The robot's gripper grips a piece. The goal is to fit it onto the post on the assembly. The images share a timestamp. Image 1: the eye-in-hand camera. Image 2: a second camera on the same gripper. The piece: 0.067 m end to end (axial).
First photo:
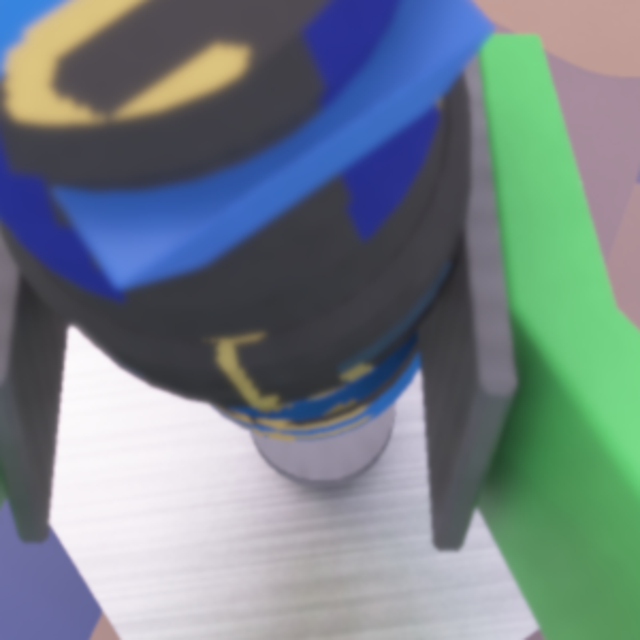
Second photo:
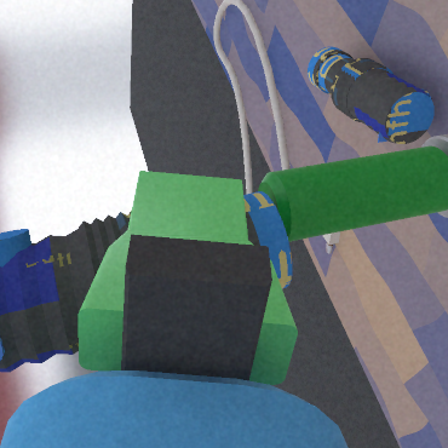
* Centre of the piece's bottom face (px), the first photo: x=300, y=308
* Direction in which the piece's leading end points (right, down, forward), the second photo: [0.96, -0.20, 0.21]
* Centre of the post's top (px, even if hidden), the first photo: x=306, y=209
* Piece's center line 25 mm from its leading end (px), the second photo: x=161, y=267
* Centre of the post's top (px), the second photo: x=267, y=208
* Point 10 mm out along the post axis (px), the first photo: x=303, y=168
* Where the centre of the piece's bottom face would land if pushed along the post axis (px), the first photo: x=301, y=316
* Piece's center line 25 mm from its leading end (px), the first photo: x=256, y=208
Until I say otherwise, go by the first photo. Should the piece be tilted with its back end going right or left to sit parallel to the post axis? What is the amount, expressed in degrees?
4.8 degrees right
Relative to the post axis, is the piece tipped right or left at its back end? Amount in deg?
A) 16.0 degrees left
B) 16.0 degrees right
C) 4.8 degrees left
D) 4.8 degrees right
C
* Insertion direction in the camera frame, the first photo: [0.08, 0.31, 0.95]
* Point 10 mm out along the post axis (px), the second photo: x=227, y=216
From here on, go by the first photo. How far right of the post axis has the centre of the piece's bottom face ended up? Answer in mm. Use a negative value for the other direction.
-1
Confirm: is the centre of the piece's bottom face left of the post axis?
Yes
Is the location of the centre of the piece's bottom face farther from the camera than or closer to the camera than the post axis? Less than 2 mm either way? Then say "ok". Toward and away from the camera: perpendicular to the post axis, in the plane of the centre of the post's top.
Closer
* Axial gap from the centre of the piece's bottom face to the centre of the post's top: 3 mm
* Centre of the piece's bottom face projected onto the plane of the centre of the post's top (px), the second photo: x=283, y=236
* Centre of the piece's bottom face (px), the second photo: x=272, y=238
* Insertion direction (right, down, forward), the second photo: [0.96, -0.13, 0.25]
